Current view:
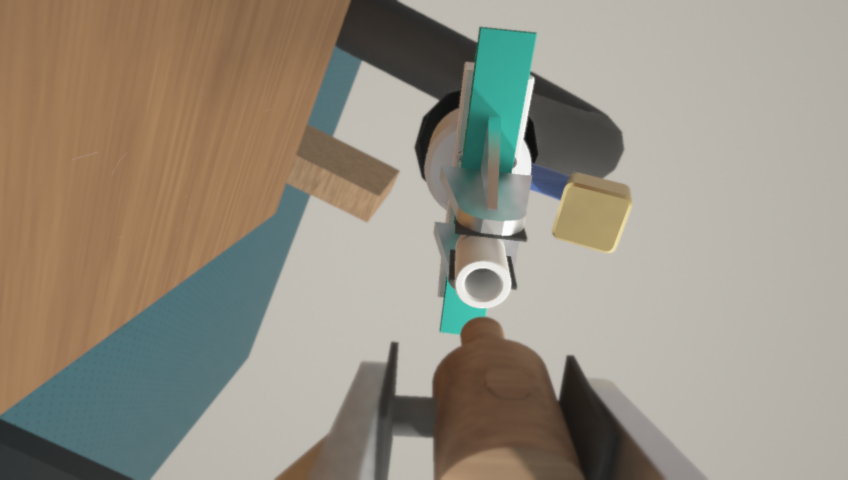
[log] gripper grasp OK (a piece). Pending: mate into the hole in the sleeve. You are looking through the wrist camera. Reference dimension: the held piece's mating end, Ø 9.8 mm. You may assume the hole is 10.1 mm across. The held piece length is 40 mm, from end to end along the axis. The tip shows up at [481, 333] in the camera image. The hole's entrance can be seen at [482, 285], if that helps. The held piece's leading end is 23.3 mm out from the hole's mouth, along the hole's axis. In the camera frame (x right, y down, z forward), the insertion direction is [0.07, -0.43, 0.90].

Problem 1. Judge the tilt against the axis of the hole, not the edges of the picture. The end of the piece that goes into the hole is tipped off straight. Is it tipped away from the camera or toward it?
toward
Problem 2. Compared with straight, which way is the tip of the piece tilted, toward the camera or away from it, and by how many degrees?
Toward the camera, 1.8°
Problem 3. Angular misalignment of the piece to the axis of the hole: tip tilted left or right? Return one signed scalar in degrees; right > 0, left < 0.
-3.8
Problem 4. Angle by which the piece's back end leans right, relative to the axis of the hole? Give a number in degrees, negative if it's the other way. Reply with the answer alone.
3.8
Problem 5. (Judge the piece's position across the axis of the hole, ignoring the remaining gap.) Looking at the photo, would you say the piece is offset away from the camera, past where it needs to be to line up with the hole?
No
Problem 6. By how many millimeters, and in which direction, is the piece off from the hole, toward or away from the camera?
1 mm toward the camera
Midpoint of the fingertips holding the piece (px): [476, 398]
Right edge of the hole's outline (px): [501, 283]
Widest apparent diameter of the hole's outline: 37 px
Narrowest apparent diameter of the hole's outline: 32 px
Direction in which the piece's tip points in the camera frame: [0.00, -0.45, 0.89]
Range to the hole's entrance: 12.8 cm
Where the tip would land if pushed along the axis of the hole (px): [478, 281]
